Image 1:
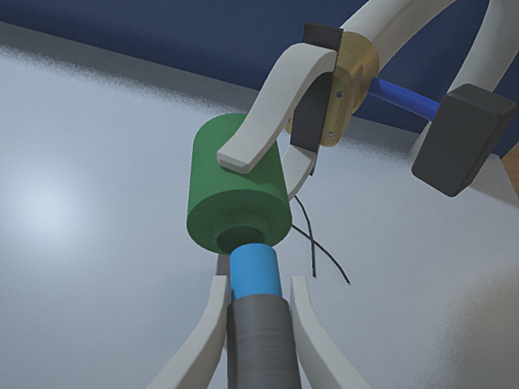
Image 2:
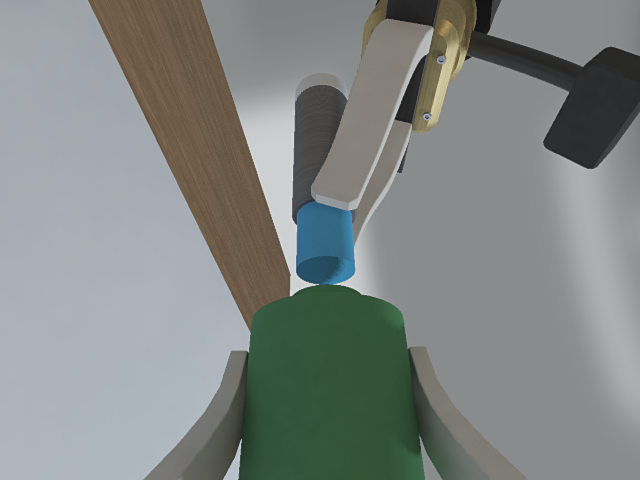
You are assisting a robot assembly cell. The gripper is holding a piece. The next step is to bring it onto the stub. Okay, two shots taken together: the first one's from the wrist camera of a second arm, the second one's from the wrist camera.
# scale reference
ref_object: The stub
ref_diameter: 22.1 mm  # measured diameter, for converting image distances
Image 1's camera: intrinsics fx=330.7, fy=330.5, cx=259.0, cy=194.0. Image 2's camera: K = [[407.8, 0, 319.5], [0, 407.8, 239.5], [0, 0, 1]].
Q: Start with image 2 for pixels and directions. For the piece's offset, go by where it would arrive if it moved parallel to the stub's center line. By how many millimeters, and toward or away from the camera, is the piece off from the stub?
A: 5.3 mm away from the camera.
